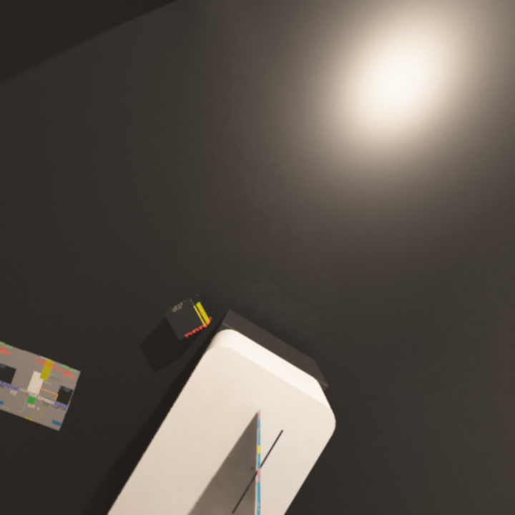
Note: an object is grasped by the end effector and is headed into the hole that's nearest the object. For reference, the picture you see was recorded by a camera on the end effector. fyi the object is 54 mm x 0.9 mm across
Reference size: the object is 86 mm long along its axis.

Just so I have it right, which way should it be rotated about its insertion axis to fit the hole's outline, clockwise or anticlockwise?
Clockwise

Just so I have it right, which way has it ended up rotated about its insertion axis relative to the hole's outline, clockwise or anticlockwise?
Anticlockwise

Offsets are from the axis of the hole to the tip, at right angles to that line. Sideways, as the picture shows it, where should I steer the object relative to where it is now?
Further left

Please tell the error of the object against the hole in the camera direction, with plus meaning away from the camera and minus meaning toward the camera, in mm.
-7.9 mm

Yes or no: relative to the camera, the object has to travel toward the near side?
No

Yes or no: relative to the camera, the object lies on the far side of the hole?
No

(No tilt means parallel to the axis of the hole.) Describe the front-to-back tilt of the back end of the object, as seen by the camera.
Leaning toward the camera

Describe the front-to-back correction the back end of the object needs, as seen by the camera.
Leaning away from the camera
